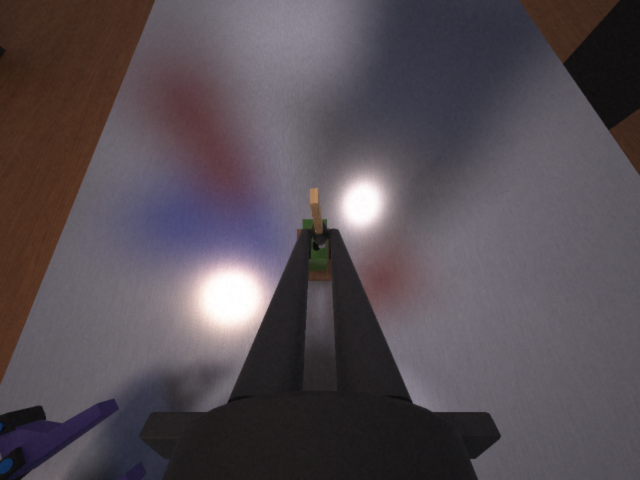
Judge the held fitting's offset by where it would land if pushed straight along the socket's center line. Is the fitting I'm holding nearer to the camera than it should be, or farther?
It's nearer than it should be.
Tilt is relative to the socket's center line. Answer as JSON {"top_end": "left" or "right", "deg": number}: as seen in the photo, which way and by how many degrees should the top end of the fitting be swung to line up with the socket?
{"top_end": "right", "deg": 4.3}
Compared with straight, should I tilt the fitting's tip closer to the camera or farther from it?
Farther from the camera.
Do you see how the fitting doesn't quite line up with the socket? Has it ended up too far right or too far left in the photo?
It's ended up too far right.
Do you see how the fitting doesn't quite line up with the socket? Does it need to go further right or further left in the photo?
It needs to go further left.
